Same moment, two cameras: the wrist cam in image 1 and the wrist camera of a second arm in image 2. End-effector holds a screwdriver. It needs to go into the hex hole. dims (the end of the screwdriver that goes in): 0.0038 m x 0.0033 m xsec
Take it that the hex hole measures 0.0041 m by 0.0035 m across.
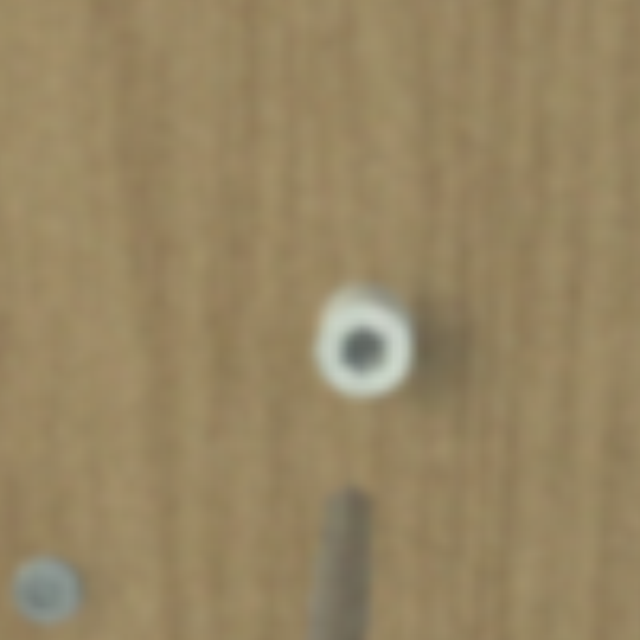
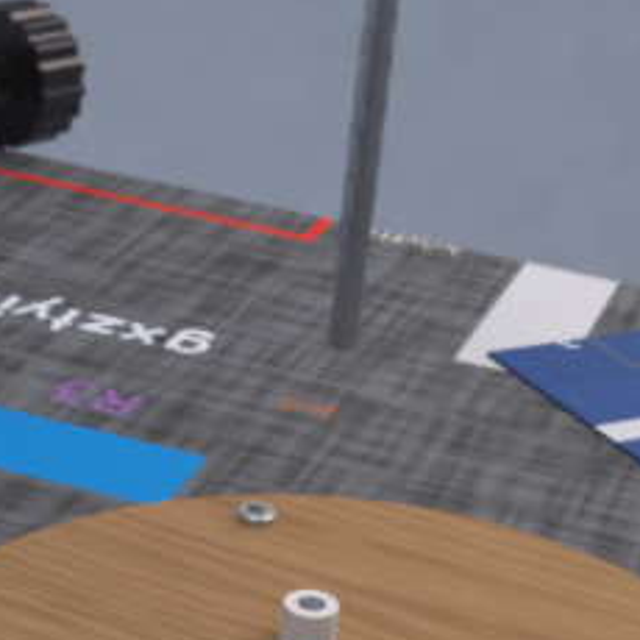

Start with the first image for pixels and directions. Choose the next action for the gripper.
It's lined up and straight, so push it straight in.
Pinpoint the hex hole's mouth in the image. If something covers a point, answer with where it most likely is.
(363, 350)
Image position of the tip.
(349, 509)
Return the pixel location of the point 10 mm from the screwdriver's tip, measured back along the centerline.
(344, 561)
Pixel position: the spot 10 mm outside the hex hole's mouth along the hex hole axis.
(360, 391)
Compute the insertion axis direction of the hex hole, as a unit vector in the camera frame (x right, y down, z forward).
[0.01, -0.51, 0.86]
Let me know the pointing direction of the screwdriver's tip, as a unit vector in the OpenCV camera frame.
[0.01, -0.51, 0.86]
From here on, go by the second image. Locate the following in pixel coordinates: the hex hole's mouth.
(311, 603)
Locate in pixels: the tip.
(341, 346)
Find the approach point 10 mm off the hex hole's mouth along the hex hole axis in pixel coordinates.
(319, 533)
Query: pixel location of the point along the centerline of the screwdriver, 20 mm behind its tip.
(360, 186)
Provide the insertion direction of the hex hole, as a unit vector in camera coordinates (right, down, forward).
[-0.13, 0.89, 0.43]
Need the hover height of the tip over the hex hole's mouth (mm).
35.2
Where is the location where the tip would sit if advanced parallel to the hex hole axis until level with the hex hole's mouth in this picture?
(311, 603)
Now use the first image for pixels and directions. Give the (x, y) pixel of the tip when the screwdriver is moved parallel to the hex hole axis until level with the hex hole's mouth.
(363, 350)
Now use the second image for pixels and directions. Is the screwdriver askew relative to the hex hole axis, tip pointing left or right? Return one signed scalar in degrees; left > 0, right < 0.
0.2
